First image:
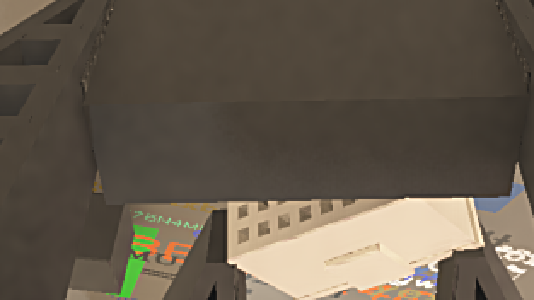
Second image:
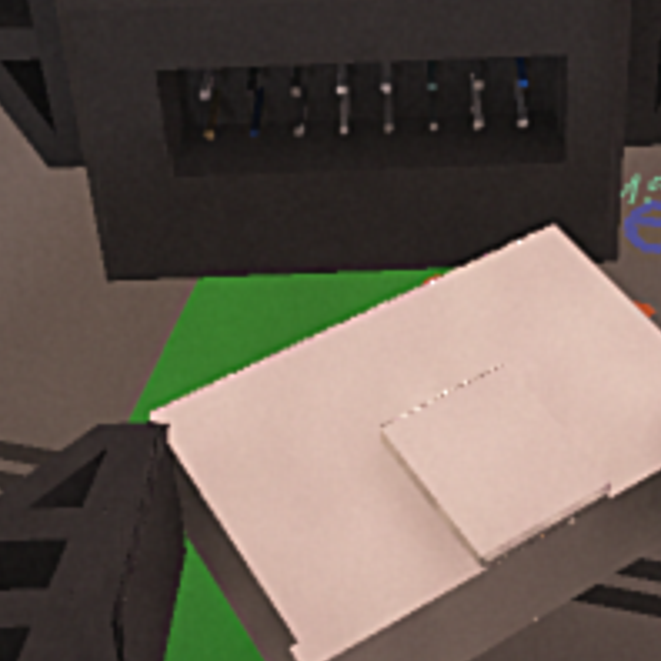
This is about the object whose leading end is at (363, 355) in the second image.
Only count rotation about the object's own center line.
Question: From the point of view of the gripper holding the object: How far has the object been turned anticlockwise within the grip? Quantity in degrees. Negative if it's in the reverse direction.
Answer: -3.6
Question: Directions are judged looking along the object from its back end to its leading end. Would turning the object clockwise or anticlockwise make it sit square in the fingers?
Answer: Anticlockwise
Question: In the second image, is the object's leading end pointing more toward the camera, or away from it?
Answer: Away
